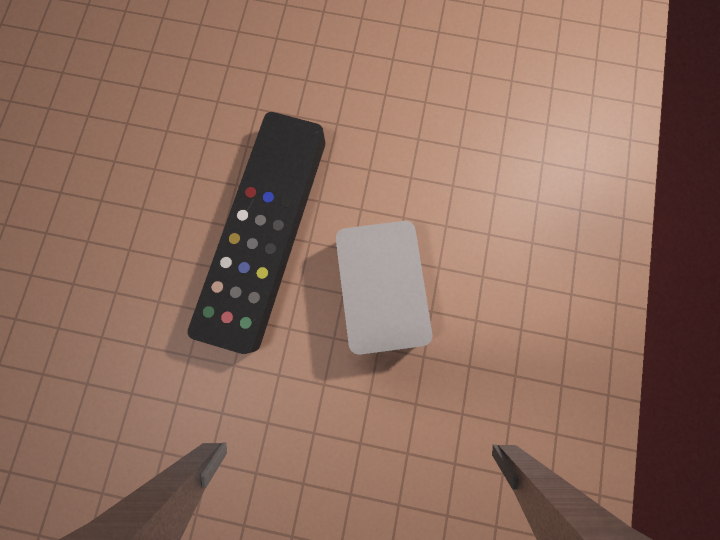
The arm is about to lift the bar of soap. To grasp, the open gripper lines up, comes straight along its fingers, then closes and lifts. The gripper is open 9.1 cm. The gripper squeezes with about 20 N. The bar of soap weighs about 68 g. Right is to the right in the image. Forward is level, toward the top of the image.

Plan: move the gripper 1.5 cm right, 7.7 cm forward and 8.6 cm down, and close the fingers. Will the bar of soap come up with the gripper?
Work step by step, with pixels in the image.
Open fingertips: [310, 267] and [455, 268]
Their height above the table: 1.5 cm
Way in: clear.
The fingers overlap it by 0.9 cm from their tips.
Width at the pads: 5.0 cm
Once gripped, the pads press on it about 5° from head-on.
Weight: about 68 g
Center of mass: [381, 287]
The pads can hold that.
Answer: Yes
